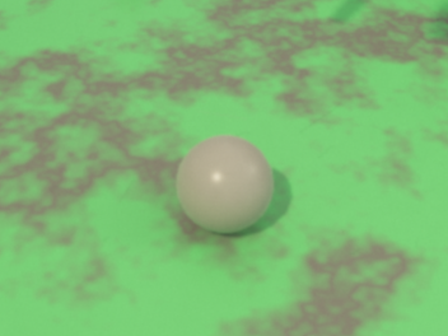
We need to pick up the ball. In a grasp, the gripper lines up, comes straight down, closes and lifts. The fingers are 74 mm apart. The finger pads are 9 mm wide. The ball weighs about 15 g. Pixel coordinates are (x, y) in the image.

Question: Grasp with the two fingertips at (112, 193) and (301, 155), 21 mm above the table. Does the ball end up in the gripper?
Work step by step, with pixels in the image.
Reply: Way in: clear.
The fingers overlap it by 15 mm from their tips.
Width at the pads: 34 mm
Once gripped, the pads press on it about 10° from head-on.
Weight: about 15 g
Center of mass: (225, 183), 4 mm horizontally from the middle of where it's gripped
The pads can hold that.
Answer: Yes.
